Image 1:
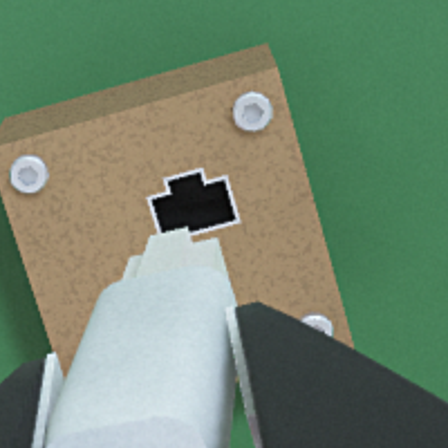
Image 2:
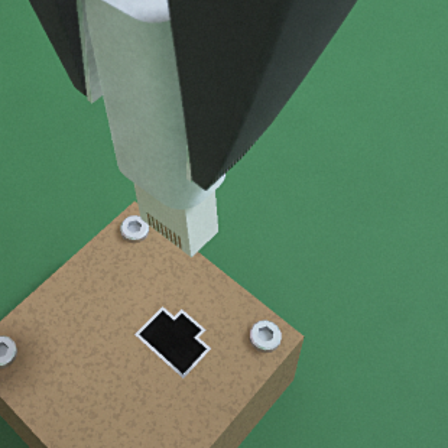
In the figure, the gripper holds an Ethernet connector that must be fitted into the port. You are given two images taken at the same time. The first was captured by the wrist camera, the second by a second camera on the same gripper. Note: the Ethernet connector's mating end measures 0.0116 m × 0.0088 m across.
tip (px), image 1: (180, 270)
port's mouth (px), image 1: (193, 209)
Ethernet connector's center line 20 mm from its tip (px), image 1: (164, 335)
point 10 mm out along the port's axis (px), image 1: (194, 229)
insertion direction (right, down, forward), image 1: [0.05, -0.24, 0.97]
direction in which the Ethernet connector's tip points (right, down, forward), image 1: [0.14, -0.27, 0.95]
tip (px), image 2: (179, 226)
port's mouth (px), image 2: (172, 341)
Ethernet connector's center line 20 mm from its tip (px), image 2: (168, 147)
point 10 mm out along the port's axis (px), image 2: (171, 319)
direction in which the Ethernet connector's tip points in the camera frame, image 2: [0.10, 0.72, 0.69]
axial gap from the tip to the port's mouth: 37 mm
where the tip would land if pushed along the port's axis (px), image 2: (181, 324)
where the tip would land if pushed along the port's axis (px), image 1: (179, 189)

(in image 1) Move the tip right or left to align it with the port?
right

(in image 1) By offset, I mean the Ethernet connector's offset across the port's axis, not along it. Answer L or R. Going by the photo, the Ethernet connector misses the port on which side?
L

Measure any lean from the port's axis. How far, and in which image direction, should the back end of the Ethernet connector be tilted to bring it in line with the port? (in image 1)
5° to the right

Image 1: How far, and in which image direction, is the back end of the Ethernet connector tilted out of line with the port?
5° to the left

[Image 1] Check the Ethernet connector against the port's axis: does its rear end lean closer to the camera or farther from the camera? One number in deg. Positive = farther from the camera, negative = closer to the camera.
1

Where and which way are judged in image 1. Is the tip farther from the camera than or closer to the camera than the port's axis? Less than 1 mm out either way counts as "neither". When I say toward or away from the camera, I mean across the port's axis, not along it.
closer

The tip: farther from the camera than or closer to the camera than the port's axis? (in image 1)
closer
